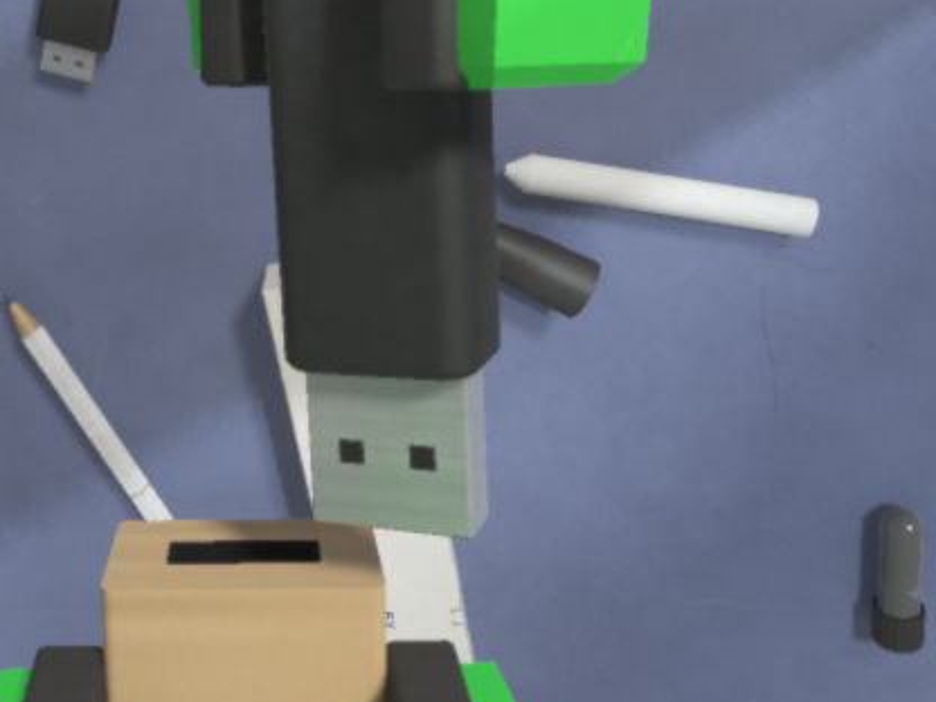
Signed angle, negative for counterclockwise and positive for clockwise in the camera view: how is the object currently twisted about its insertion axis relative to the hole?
25°

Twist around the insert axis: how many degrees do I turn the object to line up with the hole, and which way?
25°, counterclockwise

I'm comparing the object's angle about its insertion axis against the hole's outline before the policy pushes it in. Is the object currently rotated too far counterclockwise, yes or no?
No.

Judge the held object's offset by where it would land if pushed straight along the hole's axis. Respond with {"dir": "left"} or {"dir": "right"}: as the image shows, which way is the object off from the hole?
{"dir": "right"}

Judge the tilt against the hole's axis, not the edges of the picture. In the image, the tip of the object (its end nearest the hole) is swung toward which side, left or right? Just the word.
right

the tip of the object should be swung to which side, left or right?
left

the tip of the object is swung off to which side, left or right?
right

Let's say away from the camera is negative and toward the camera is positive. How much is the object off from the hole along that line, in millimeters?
+8.2 mm

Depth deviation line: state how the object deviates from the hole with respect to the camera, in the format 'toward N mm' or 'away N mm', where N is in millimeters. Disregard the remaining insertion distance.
toward 8.2 mm

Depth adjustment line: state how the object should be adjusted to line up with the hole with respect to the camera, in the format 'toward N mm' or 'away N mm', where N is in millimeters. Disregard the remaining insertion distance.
away 8.2 mm
